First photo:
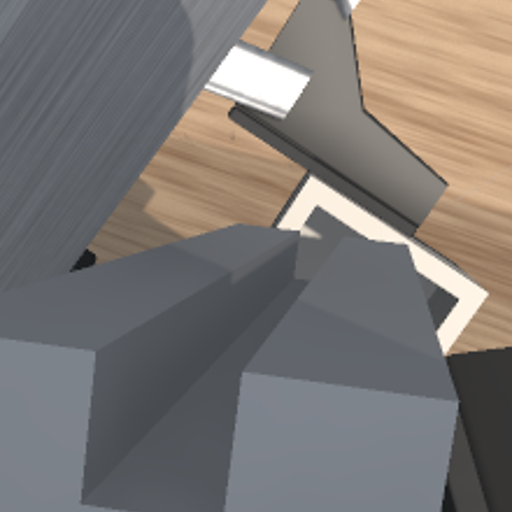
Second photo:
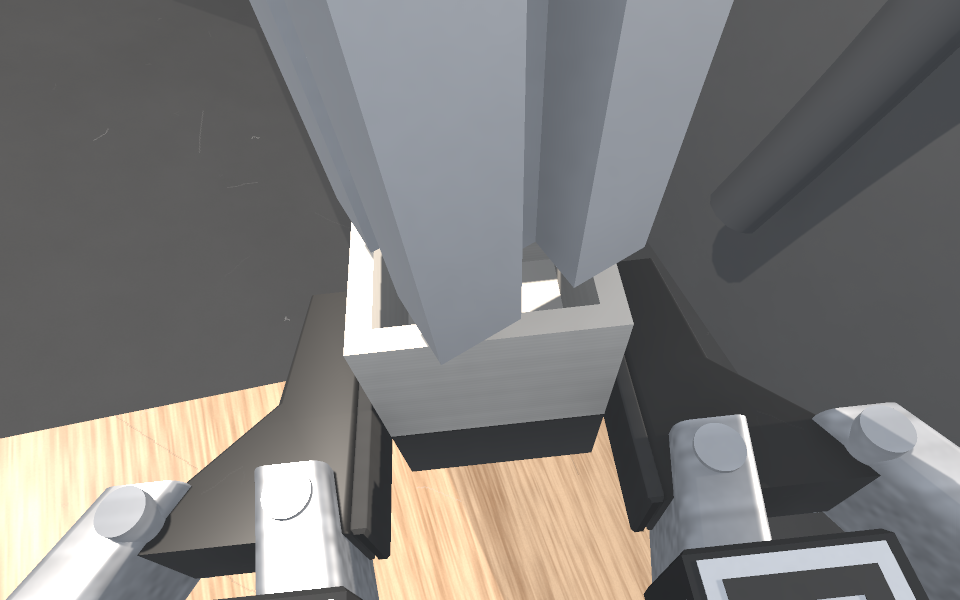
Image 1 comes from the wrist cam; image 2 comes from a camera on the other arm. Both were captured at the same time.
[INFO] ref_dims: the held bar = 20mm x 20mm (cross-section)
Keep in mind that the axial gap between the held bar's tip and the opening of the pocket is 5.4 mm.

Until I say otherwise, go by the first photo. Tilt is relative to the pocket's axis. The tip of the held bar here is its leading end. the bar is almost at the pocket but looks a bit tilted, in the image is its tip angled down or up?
its tip is angled down.
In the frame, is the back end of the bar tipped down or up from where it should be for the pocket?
up
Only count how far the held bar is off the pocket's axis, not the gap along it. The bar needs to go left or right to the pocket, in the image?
Right
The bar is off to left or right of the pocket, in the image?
Left
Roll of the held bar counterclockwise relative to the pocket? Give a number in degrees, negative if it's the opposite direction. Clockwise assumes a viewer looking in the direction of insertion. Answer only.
26
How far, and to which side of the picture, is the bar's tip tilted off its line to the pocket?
4° to the right
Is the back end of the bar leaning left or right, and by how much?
Left, 4°
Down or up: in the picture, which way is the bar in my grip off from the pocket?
up
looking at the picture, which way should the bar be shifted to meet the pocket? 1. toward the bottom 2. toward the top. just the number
1
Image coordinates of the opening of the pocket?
(339, 323)
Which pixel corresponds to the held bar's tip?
(310, 318)
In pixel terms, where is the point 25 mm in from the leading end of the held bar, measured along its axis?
(295, 344)
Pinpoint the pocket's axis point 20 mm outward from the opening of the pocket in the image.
(344, 351)
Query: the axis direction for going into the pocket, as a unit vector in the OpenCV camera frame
[0.11, -0.24, 0.96]
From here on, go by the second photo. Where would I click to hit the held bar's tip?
(483, 221)
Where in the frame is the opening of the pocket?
(476, 229)
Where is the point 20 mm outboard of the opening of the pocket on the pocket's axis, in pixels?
(455, 43)
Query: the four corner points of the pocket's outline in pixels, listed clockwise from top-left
(376, 169), (561, 149), (600, 304), (371, 329)
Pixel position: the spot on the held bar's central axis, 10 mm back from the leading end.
(476, 137)
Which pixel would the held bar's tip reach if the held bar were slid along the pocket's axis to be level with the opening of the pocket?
(486, 258)
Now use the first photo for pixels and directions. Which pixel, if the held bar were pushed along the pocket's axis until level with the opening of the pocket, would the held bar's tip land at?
(310, 311)
